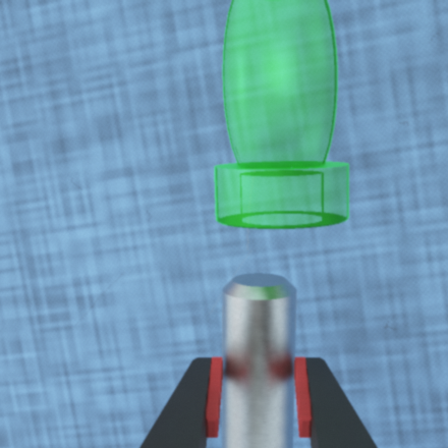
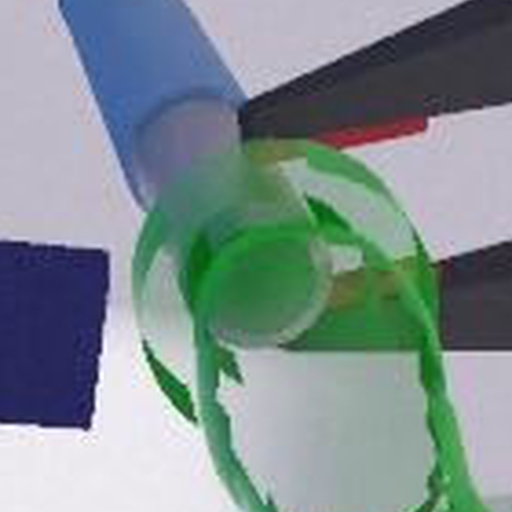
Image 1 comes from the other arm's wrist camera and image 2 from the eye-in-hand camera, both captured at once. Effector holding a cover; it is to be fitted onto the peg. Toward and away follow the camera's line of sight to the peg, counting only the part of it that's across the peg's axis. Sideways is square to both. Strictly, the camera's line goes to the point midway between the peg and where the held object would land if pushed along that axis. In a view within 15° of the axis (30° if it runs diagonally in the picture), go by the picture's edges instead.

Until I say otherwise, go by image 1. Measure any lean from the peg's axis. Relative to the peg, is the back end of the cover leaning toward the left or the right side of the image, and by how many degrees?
Toward the left side, 1.8 degrees
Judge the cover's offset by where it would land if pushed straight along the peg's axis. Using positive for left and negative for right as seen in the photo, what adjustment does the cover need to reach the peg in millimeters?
+4.2 mm
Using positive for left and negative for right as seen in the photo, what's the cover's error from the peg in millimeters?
-4.2 mm
